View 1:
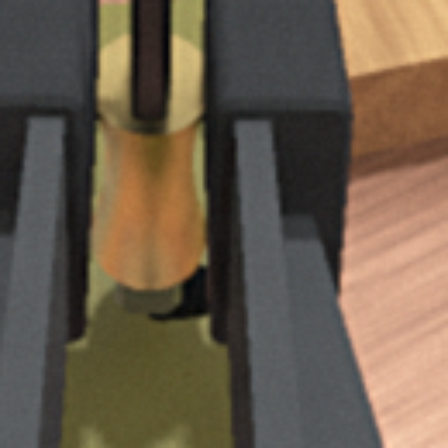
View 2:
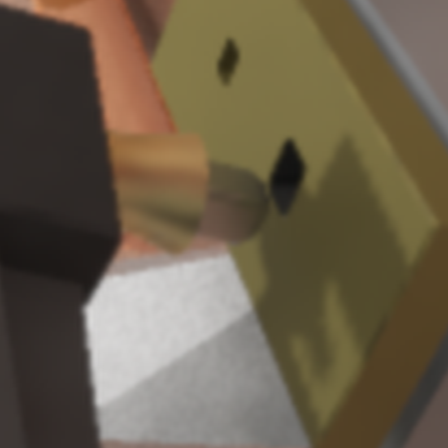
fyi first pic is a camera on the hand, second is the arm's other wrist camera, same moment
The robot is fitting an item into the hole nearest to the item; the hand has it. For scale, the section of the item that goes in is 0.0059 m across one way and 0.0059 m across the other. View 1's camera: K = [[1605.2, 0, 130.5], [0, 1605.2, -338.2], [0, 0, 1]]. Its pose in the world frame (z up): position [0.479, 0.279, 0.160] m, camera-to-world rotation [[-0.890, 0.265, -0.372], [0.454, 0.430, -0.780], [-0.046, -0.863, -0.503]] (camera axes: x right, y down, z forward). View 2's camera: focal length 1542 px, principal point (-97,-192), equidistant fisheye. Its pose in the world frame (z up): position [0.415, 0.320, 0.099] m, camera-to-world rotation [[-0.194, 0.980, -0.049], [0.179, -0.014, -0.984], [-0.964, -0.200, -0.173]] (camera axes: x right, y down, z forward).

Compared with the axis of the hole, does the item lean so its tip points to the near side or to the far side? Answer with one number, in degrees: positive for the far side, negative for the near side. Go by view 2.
-2
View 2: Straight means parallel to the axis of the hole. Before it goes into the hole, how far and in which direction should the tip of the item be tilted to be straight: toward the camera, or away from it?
2° away from the camera
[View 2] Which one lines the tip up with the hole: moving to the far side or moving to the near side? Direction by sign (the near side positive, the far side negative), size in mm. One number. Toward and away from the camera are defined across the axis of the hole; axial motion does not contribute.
-0.2
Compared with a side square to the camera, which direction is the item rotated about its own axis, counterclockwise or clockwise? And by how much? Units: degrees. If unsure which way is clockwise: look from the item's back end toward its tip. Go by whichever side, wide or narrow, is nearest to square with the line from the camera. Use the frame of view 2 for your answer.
Unclear from this view: probably between 64 deg clockwise and 31 deg clockwise. A closer look or another angle would help.
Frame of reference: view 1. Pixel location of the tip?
(148,294)
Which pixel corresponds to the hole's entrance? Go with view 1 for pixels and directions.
(178,291)
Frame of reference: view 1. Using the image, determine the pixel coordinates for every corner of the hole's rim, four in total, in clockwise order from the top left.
(142,266), (208,261), (215,317), (146,322)
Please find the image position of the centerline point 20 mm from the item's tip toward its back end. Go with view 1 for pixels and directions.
(149,124)
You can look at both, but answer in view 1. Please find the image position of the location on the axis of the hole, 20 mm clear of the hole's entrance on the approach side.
(170,140)
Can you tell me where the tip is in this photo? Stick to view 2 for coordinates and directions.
(257,210)
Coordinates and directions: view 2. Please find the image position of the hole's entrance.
(286,176)
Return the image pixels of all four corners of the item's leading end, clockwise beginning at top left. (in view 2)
(263,178), (271,208), (251,242), (243,213)
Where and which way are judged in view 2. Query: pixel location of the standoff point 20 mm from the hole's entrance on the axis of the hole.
(89,149)
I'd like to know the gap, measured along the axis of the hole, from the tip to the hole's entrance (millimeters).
2.6
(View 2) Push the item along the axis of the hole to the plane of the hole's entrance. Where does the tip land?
(282,213)
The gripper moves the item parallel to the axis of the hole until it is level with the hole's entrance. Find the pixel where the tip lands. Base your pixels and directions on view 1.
(149,313)
